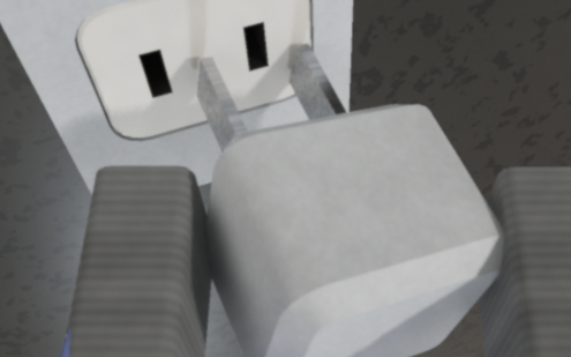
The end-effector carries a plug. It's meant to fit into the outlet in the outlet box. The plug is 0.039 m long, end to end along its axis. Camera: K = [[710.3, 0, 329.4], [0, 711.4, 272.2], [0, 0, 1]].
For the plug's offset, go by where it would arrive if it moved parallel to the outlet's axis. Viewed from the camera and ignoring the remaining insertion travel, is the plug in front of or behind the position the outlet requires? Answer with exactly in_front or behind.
behind

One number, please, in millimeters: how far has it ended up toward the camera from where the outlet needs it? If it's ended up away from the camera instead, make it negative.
-2.9 mm

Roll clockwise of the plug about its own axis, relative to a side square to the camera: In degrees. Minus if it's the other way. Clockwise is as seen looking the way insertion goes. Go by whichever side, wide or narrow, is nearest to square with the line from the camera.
+27

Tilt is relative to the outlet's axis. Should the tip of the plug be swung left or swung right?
It should be swung right.

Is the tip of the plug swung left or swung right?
It's swung left.

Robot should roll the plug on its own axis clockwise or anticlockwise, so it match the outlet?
anticlockwise

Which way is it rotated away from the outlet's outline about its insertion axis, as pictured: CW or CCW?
CW

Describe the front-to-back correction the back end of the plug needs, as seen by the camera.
Leaning toward the camera

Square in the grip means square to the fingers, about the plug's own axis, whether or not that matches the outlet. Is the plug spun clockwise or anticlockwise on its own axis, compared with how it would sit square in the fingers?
clockwise
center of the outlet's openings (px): [206, 60]
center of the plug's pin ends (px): [251, 67]
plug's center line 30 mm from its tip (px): [350, 264]
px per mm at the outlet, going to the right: 8.2
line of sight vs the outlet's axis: 46°
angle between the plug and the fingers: 24°
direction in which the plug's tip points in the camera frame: [-0.40, -0.83, 0.39]
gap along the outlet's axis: 0.9 mm
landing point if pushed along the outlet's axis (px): [249, 62]
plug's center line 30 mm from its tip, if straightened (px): [335, 265]
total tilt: 4°
